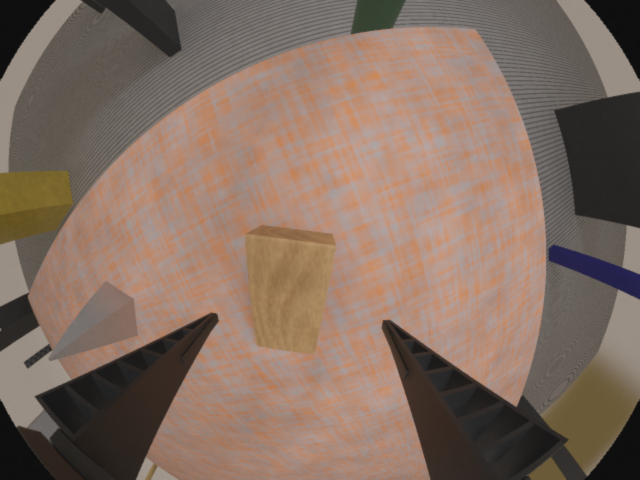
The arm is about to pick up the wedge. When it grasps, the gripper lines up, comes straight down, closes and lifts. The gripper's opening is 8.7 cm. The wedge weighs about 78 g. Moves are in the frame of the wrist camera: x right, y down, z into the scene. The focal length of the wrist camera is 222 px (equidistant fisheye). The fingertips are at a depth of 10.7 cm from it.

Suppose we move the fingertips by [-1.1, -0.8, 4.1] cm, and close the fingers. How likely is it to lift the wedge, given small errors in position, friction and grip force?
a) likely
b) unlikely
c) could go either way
c

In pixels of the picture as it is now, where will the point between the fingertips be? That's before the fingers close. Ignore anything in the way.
[286, 291]

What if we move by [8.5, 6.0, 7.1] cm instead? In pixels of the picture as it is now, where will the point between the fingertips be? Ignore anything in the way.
[399, 352]

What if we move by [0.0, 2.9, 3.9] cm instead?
[303, 341]
